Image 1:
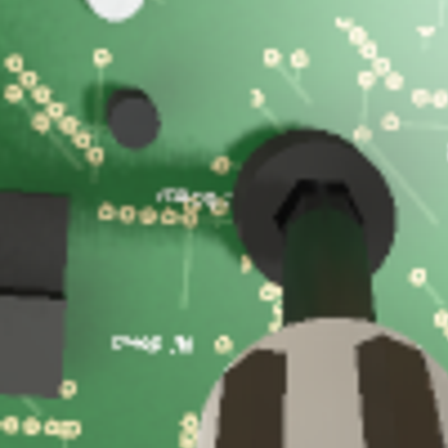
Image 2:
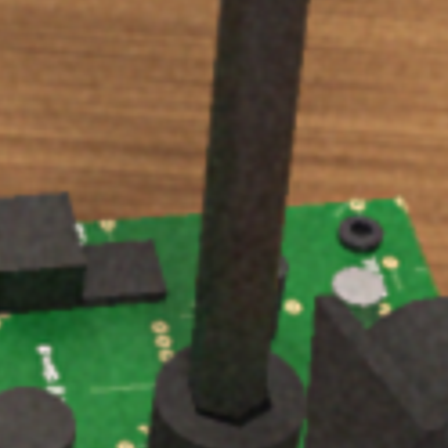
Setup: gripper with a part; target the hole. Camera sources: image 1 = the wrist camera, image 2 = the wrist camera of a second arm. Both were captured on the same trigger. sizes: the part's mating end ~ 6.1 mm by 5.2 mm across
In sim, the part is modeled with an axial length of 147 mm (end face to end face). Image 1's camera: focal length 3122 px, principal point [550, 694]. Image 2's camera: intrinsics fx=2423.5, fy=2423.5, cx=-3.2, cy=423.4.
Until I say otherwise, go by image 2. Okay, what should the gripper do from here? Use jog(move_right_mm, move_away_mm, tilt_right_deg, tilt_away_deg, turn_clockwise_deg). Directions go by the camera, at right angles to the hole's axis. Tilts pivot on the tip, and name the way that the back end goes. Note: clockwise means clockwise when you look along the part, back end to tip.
jog(0.4, 0.5, 3, -5, 4)
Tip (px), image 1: [323, 228]
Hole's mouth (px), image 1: [319, 220]
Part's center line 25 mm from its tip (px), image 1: [326, 286]
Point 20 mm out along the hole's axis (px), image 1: [350, 263]
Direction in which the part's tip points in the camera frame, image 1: [-0.08, -0.30, 0.95]
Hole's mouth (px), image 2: [230, 394]
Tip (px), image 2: [225, 395]
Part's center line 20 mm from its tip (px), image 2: [246, 187]
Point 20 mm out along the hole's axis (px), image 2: [261, 205]
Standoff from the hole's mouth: 0.4 mm
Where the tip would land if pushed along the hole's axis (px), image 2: [225, 398]
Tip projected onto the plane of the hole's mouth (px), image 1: [323, 227]
